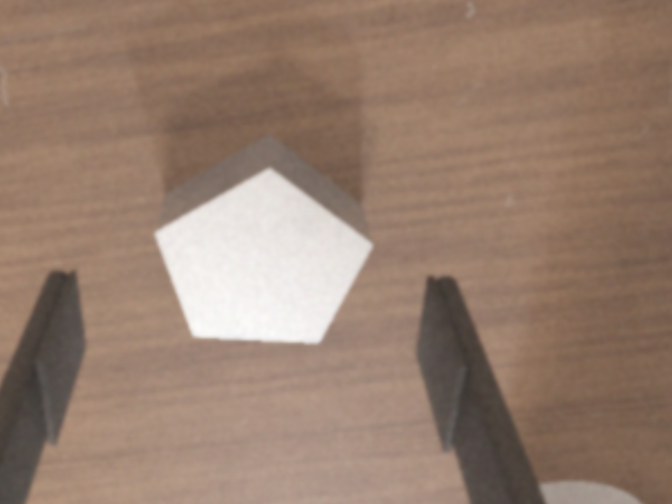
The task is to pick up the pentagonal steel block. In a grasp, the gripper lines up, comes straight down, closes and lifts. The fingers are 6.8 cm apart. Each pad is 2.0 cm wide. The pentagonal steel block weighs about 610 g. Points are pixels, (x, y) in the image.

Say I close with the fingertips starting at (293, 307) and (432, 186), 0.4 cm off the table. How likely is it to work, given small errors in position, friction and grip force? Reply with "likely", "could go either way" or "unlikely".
unlikely
